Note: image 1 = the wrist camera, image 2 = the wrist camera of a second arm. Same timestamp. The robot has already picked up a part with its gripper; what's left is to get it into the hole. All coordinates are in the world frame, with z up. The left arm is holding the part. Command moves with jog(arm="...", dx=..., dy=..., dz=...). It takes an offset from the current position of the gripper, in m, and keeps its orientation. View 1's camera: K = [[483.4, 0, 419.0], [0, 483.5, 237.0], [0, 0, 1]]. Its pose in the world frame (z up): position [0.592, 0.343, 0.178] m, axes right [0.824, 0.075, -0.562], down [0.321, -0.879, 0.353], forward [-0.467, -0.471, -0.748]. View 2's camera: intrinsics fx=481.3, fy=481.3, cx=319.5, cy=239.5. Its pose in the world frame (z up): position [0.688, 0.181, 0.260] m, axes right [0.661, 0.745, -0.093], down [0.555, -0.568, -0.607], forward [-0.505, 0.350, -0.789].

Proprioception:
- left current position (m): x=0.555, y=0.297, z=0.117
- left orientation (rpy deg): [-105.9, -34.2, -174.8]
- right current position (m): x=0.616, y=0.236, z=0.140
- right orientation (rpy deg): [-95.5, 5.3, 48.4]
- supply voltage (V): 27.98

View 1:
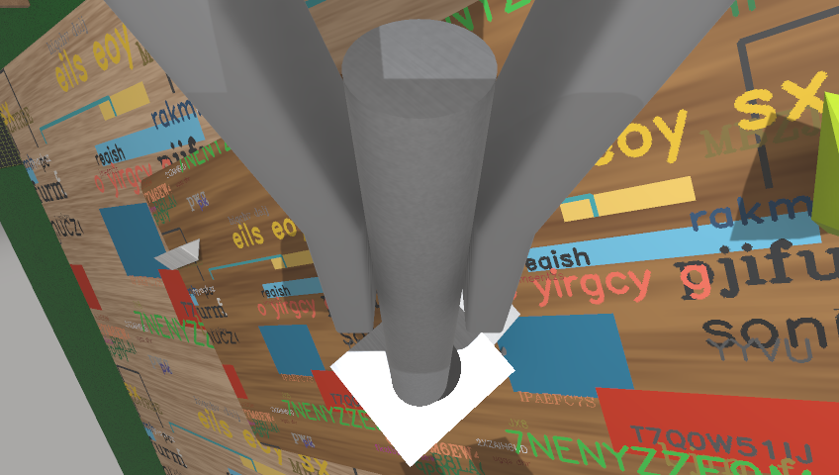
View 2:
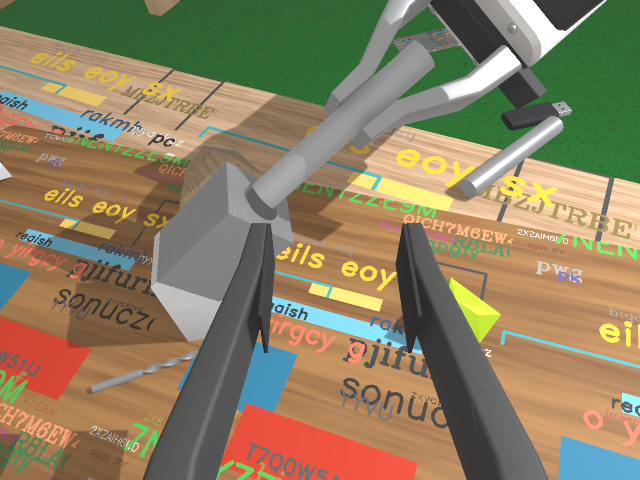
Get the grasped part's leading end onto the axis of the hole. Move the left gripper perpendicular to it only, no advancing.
jog(arm="left", dx=0.001, dy=0.002, dz=-0.002)
